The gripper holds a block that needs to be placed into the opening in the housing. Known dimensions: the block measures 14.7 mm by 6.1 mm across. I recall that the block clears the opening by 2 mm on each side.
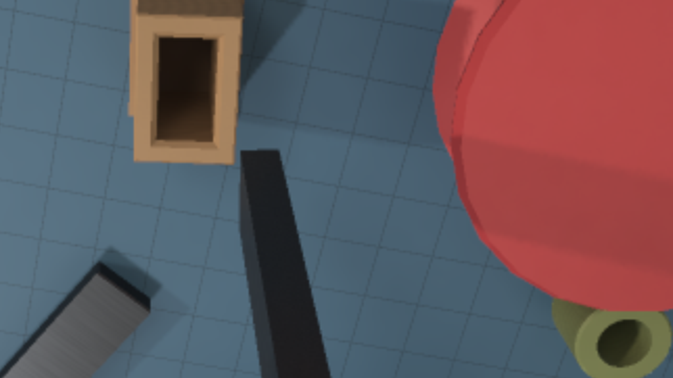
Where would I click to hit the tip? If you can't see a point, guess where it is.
(258, 188)
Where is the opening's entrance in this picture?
(186, 92)
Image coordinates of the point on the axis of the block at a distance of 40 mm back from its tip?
(285, 336)
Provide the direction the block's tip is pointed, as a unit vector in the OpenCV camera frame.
[-0.04, -0.53, 0.84]
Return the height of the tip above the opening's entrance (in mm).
20.6 mm
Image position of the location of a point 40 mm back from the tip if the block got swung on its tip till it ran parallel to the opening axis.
(276, 302)
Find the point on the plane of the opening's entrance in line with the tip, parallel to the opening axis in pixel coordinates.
(251, 145)
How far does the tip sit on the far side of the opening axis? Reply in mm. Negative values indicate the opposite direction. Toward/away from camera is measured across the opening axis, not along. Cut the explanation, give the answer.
+11.0
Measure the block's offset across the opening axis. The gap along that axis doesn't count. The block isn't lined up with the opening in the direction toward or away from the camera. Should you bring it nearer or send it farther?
Nearer
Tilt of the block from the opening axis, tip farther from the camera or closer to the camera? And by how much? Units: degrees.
closer, 8°
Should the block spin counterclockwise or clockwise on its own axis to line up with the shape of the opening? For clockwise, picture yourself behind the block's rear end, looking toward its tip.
clockwise
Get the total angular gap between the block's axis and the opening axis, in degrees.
8°
